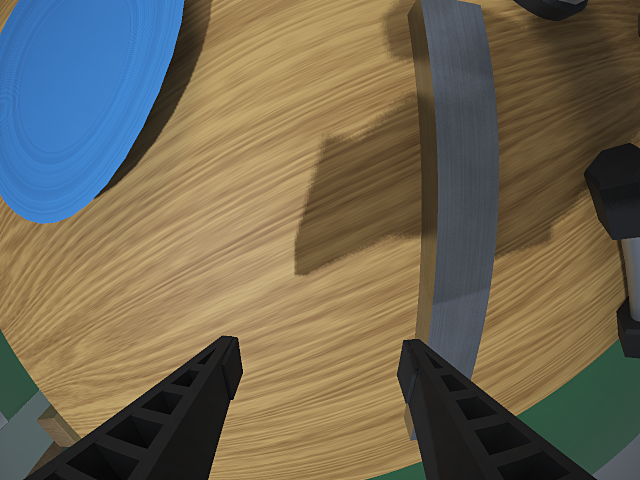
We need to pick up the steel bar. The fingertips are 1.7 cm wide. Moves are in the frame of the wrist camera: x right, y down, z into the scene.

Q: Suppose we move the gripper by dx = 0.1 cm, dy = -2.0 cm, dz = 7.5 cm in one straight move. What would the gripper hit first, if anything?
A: The table
